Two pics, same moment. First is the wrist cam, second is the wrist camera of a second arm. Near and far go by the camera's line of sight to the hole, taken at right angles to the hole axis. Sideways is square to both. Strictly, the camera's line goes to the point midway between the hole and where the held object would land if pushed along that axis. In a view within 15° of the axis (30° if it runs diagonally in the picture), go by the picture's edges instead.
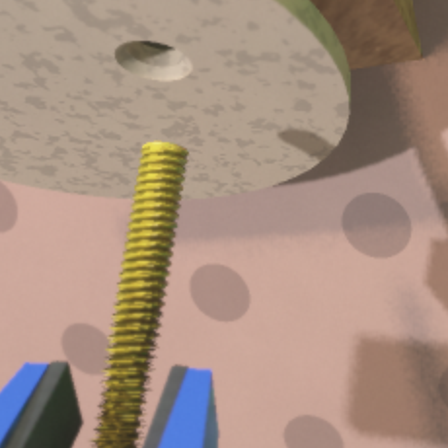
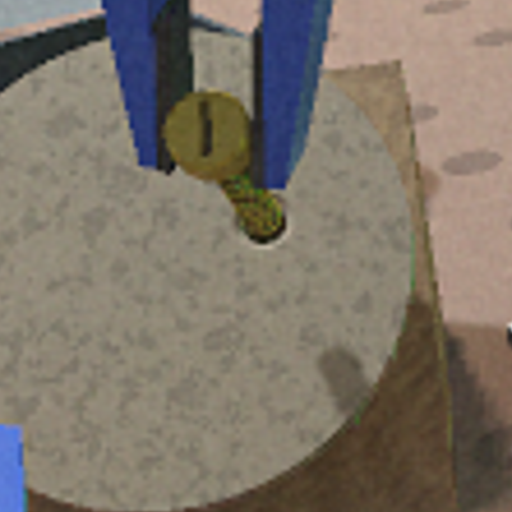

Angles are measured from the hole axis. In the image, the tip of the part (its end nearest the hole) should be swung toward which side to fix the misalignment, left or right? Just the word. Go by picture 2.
left
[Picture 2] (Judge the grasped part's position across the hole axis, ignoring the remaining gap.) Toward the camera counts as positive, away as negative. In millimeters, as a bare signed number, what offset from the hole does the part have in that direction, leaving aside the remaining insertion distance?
4.4
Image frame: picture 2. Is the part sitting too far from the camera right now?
No
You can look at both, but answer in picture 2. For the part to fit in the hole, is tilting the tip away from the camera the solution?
No
